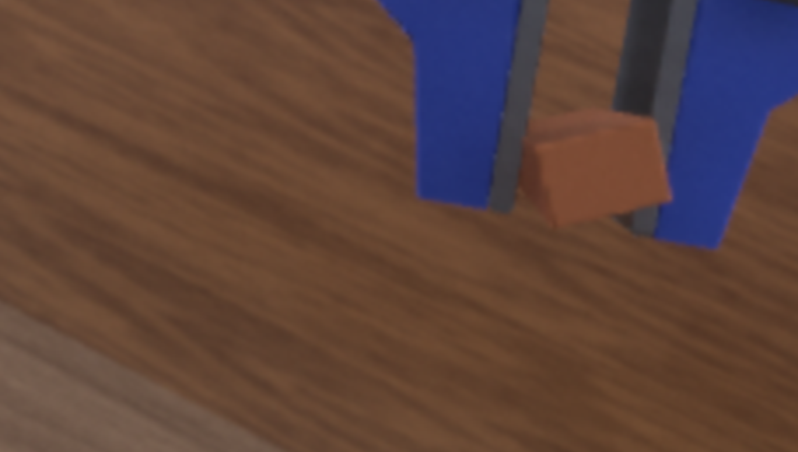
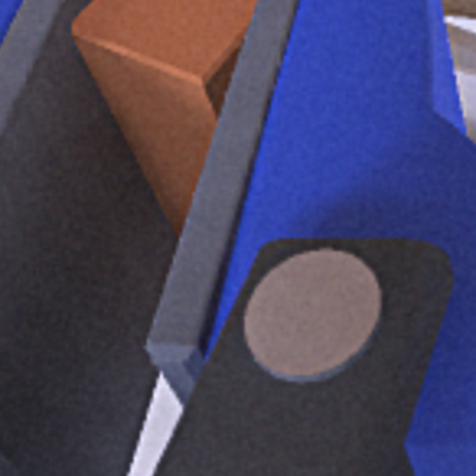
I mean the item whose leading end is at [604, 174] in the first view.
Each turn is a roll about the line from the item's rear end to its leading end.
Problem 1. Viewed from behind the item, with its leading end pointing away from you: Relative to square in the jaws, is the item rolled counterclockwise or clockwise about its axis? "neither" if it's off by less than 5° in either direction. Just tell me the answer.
Clockwise
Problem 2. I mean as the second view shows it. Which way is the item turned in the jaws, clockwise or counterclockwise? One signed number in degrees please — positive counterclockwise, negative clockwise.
-23
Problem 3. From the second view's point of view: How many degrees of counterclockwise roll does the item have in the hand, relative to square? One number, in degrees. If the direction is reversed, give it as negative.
-23
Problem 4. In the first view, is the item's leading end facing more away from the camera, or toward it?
Toward
